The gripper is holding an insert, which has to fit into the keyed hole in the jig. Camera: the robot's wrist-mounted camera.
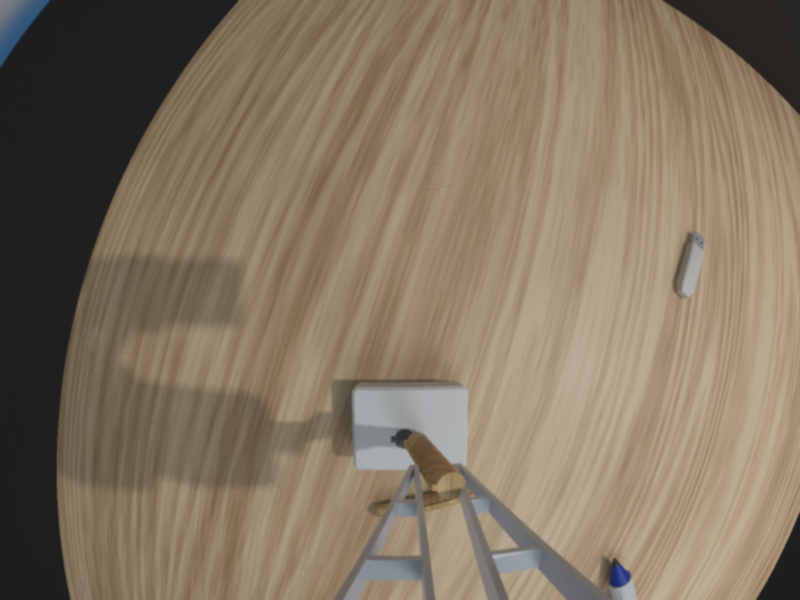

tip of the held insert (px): [417, 441]
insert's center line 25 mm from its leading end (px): [429, 458]
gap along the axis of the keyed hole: 5.5 mm
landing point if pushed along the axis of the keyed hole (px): [416, 438]
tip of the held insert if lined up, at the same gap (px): [405, 442]

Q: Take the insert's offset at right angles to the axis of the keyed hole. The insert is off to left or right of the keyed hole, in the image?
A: Right

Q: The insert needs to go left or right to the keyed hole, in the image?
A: Left

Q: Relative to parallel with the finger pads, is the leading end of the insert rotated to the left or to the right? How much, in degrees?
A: left, 8.9 degrees

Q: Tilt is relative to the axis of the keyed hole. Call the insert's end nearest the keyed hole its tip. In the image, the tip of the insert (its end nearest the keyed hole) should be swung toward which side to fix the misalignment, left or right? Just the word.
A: right
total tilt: 8.9 degrees
